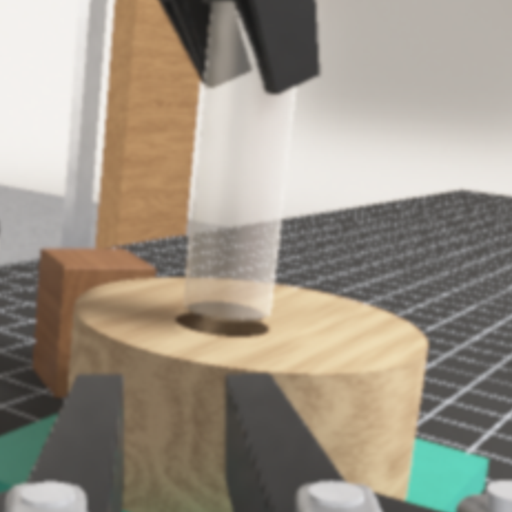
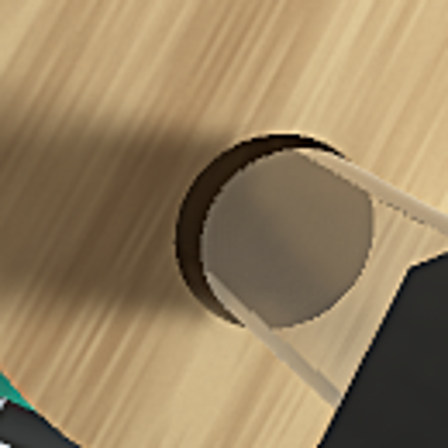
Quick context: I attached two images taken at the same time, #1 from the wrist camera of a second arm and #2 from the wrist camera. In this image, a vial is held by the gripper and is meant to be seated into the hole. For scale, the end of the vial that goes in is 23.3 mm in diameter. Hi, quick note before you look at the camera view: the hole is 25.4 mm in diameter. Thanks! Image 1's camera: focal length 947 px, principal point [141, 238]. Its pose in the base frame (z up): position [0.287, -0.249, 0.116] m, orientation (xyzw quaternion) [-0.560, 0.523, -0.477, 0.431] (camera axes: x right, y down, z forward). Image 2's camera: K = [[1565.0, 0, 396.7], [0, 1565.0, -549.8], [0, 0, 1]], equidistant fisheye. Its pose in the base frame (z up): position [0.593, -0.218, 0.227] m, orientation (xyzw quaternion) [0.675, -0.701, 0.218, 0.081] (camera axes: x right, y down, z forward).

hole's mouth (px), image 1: [222, 324]
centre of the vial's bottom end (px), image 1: [226, 311]
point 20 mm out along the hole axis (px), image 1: [229, 251]
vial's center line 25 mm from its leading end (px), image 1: [235, 219]
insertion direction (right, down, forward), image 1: [-0.08, 0.98, 0.17]
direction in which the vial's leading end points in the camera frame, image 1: [-0.08, 0.98, 0.17]
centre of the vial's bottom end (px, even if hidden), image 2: [293, 239]
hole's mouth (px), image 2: [276, 233]
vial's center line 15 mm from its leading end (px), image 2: [341, 274]
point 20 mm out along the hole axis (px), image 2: [339, 280]
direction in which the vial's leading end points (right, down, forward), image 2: [-0.41, 0.19, 0.89]
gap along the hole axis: 3.6 mm
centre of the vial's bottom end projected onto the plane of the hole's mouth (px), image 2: [282, 231]
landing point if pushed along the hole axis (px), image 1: [225, 324]
